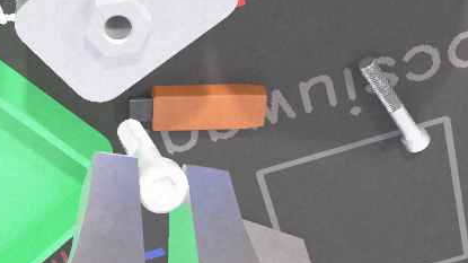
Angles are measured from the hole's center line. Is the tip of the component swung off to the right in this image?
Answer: No.
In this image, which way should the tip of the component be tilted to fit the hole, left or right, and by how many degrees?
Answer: Right, 6 degrees
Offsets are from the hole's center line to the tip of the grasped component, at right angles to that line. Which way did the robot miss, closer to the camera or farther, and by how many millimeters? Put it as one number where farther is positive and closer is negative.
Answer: +5.9 mm
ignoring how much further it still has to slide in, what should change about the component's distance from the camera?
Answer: make it closer
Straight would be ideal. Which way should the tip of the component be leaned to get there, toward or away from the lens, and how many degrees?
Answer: Toward the lens, 21°
